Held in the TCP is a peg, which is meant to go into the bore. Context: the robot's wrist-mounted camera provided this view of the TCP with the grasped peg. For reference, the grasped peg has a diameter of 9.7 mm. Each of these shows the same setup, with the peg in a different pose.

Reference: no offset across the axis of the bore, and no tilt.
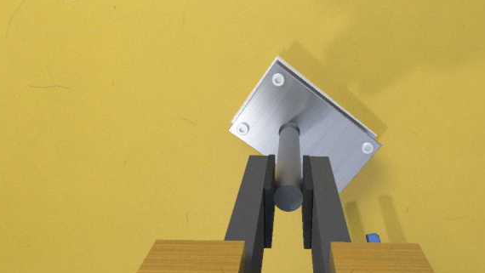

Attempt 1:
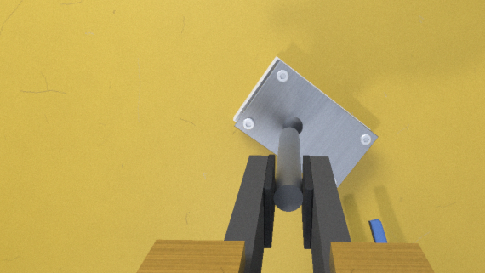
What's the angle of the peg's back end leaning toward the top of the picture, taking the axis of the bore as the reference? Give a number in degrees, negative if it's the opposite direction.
-3.4
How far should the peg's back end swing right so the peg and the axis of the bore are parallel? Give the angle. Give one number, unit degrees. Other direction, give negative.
+6.0

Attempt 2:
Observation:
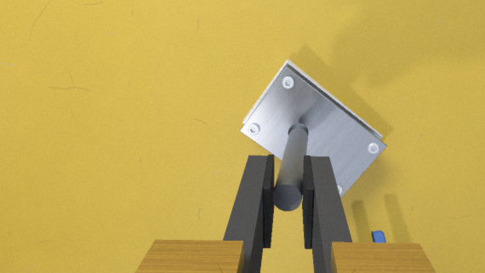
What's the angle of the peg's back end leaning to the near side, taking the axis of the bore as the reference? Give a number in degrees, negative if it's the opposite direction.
+0.3
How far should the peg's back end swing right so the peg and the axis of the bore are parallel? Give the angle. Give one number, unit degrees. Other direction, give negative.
+2.7

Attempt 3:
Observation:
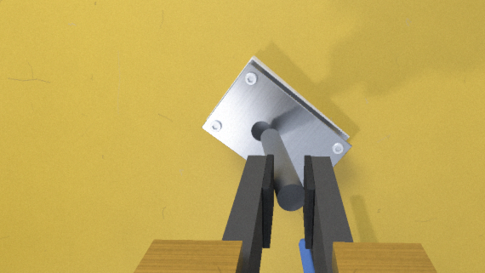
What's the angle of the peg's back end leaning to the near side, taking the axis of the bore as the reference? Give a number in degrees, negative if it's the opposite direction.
+1.9
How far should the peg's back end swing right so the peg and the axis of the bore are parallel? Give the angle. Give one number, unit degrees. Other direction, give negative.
-8.0

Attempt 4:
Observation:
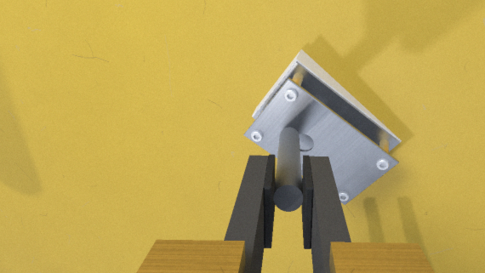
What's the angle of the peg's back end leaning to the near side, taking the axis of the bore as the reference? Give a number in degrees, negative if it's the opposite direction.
+21.1
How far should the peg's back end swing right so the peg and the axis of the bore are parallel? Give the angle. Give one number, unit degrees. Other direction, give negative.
-6.1

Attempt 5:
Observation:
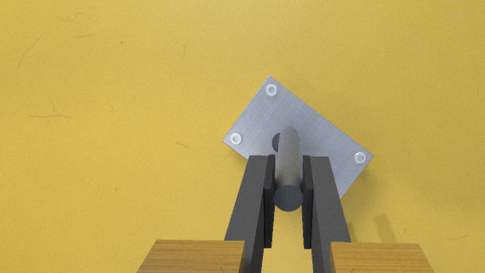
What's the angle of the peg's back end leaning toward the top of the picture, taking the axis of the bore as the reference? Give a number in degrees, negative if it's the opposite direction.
-14.9
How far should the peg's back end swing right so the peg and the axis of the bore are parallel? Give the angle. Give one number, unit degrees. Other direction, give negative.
+0.7
